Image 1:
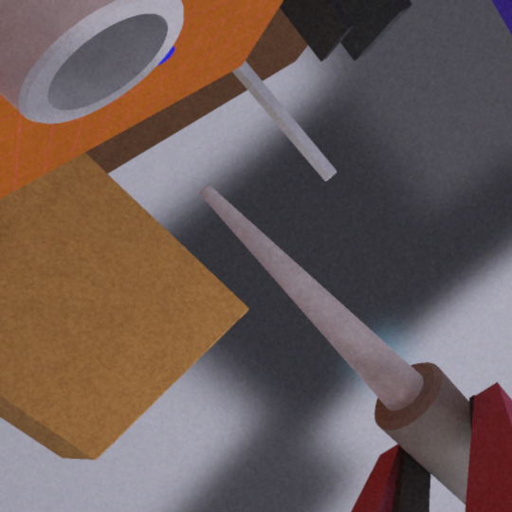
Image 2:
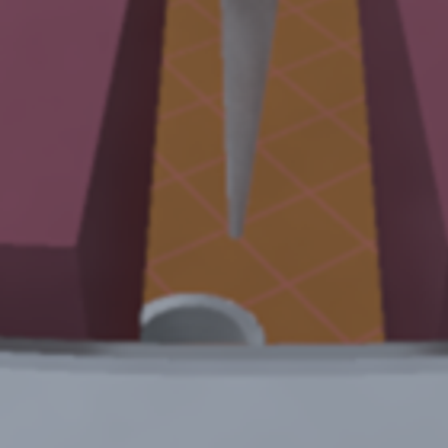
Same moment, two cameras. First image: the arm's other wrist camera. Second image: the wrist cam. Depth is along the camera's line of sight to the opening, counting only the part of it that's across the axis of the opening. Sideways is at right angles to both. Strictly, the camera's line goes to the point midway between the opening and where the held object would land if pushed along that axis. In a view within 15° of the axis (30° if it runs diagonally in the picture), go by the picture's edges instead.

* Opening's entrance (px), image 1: (111, 63)
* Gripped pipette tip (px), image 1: (204, 188)
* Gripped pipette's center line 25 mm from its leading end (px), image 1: (333, 319)
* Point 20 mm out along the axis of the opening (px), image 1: (258, 219)
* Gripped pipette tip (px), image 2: (235, 234)
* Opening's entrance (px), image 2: (190, 343)
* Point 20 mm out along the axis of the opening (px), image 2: (185, 232)
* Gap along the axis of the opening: 13.0 mm
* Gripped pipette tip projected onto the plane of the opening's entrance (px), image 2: (237, 305)
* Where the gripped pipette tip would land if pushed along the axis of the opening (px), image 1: (116, 99)

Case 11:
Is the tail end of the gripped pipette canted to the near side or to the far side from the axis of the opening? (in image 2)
Far side

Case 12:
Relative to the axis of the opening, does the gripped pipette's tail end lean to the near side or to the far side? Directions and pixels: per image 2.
Far side

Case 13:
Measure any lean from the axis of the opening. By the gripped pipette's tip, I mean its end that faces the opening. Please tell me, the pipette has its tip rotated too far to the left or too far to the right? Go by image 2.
Too far to the left.

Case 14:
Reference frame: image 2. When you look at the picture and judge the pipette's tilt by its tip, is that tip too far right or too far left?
The tip is too far left.

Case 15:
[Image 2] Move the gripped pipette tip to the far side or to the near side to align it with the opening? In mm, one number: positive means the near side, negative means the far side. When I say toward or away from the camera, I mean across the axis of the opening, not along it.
7.0

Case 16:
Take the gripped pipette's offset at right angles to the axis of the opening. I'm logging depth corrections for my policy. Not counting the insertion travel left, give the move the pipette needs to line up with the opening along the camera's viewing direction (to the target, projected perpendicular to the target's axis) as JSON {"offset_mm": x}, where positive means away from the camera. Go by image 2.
{"offset_mm": -7.0}

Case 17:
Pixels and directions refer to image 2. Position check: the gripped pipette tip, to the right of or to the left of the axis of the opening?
Right
